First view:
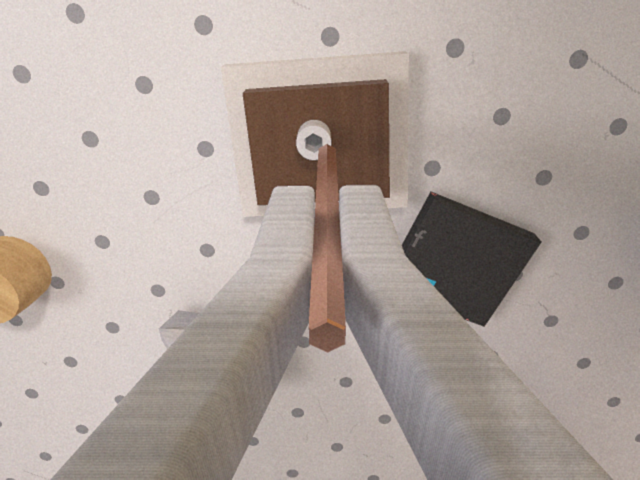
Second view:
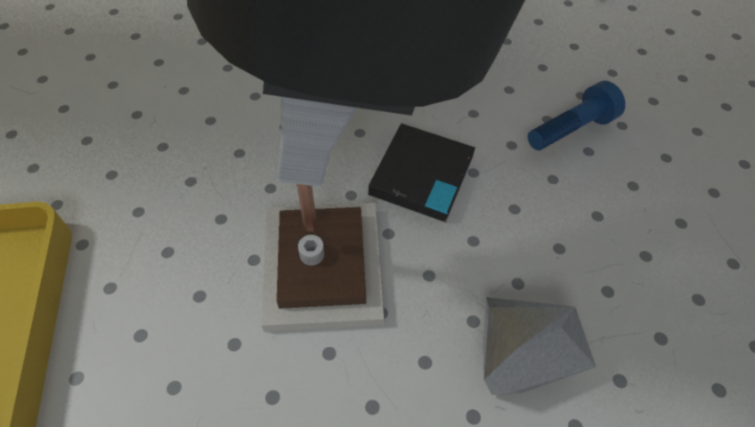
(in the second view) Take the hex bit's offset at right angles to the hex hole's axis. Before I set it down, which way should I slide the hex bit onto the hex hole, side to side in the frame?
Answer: Left
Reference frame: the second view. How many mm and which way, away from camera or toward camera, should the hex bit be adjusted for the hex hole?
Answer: 3.4 mm toward the camera.
